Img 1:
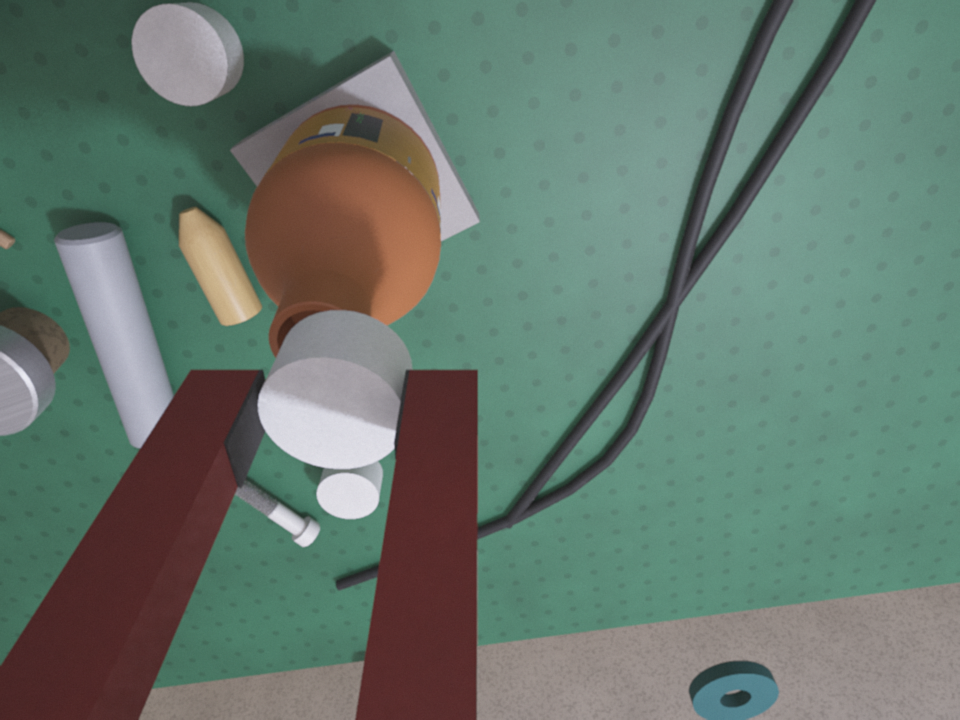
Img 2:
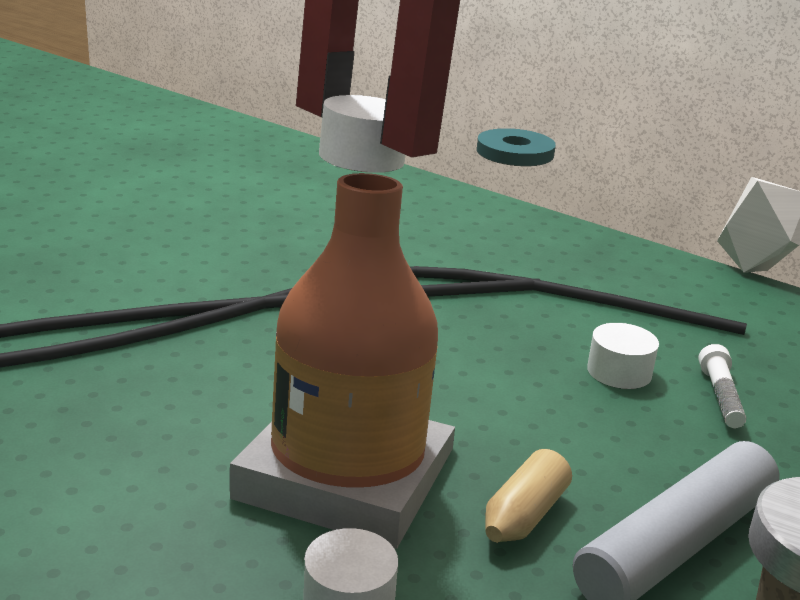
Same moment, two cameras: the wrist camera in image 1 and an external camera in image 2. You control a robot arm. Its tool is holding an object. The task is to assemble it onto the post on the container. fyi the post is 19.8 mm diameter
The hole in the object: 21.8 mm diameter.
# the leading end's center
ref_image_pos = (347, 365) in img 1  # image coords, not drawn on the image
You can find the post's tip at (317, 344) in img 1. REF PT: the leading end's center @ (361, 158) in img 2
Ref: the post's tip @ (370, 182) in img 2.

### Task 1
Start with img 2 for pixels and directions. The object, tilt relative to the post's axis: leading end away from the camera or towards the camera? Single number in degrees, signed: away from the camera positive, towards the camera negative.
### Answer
3
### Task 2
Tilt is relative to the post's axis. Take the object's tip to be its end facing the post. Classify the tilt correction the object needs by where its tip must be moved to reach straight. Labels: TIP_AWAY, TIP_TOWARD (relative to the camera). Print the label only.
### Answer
TIP_TOWARD
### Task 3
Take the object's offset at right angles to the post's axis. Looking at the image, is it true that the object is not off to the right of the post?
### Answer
Yes
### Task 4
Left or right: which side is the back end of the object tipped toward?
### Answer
Right
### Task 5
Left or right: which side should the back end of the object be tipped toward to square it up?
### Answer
Left
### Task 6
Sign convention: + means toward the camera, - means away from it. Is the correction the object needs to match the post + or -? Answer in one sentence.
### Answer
The correction is +.
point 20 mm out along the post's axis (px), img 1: (300, 406)
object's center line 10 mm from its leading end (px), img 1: (338, 396)
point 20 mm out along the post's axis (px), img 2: (375, 116)
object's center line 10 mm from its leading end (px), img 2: (365, 126)
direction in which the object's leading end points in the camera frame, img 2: [-0.13, 0.90, 0.43]
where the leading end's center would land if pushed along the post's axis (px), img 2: (360, 175)
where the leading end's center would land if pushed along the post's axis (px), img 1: (350, 350)
